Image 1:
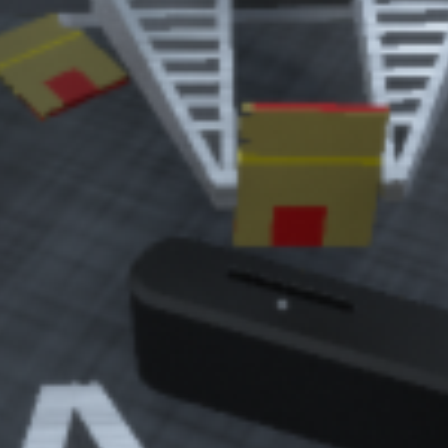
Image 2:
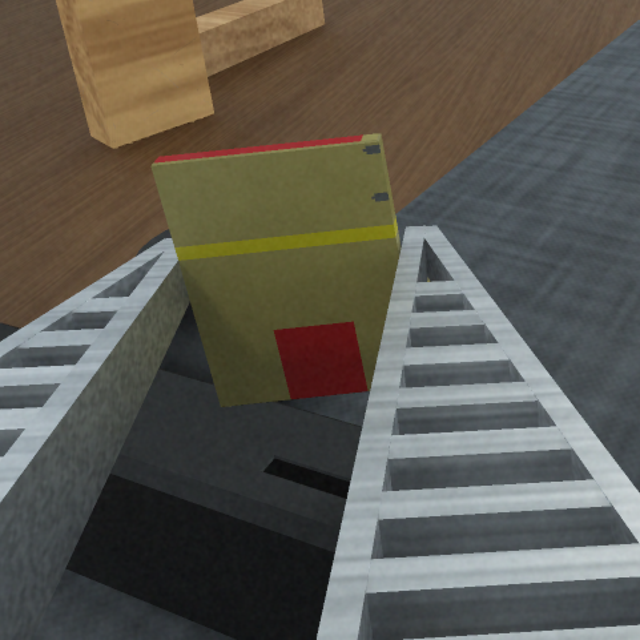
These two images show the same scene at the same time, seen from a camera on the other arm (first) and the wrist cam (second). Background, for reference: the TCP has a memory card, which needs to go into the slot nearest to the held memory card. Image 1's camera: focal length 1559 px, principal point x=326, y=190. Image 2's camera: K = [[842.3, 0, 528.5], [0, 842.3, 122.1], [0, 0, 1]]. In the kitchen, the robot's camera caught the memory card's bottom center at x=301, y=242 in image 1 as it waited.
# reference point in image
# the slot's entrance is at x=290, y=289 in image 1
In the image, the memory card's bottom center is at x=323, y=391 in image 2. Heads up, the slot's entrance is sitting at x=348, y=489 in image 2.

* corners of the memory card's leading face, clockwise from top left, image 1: x=232, y=237, x=368, y=238, x=369, y=247, x=233, y=246
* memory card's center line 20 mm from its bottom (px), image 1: x=310, y=160
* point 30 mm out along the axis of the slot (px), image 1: x=291, y=168
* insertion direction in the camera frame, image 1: [-0.02, 0.73, 0.69]
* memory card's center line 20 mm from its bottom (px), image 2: x=289, y=246
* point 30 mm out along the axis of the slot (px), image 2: x=317, y=287
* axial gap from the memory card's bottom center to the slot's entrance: 14.0 mm
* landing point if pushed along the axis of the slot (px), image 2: x=337, y=478
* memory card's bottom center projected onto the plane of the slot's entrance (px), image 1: x=300, y=296
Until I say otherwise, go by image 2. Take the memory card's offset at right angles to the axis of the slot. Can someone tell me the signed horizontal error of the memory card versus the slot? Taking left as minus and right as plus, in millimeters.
-1.2 mm
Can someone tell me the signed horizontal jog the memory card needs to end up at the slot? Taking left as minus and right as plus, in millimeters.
+1.2 mm
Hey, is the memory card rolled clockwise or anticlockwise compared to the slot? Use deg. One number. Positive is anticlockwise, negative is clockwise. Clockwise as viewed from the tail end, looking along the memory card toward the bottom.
24.1
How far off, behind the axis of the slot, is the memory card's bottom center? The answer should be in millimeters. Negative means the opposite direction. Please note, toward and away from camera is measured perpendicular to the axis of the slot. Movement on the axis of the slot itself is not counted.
2.2
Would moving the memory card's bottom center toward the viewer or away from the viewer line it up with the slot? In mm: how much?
toward, 2.2 mm
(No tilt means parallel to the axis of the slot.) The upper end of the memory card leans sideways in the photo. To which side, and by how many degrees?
Left, 3.2°
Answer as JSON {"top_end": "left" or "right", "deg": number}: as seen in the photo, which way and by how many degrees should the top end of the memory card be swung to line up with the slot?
{"top_end": "right", "deg": 3.2}
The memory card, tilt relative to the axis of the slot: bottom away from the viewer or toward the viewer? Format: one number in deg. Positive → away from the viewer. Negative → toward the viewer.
-2.9
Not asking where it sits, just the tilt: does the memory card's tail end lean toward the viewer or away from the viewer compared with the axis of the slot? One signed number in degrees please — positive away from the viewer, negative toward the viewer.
2.9
